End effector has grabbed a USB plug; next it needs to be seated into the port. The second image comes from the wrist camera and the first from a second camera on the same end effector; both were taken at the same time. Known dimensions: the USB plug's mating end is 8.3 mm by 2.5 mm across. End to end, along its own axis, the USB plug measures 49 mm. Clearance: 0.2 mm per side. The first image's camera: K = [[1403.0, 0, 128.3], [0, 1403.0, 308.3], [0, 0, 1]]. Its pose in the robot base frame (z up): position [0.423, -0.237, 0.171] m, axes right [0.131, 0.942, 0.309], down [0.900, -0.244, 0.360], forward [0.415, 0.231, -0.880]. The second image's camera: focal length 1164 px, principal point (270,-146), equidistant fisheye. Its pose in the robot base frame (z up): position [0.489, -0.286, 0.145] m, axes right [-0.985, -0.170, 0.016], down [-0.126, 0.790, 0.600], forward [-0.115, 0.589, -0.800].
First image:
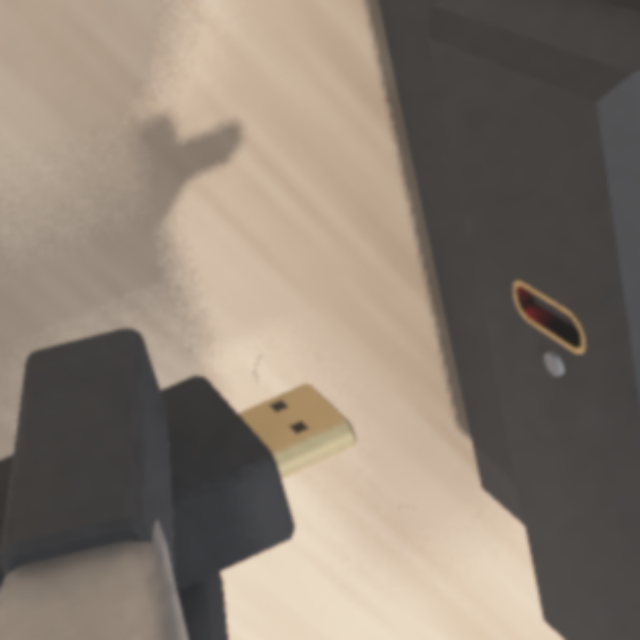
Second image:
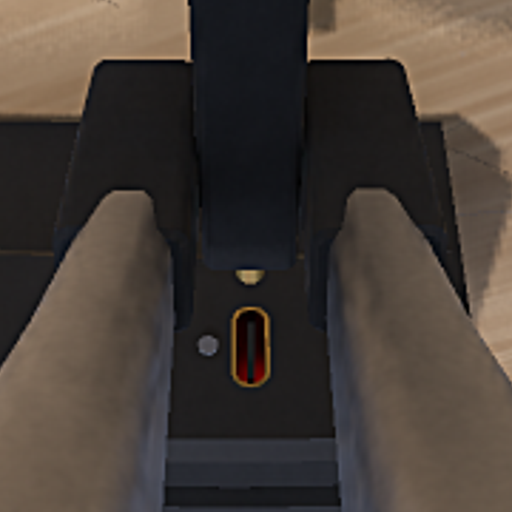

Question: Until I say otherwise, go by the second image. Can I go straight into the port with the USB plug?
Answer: Yes. It's lined up and straight, so push it straight in.
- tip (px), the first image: (332,412)
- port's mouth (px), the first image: (548,316)
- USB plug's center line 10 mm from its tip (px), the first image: (211,466)
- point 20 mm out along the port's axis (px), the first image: (317,419)
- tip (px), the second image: (249,245)
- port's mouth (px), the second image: (250,346)
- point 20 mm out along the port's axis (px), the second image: (249,238)
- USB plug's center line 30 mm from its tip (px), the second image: (248,6)
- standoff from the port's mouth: 18.7 mm
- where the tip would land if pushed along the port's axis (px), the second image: (250,345)
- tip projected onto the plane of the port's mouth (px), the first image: (547,316)
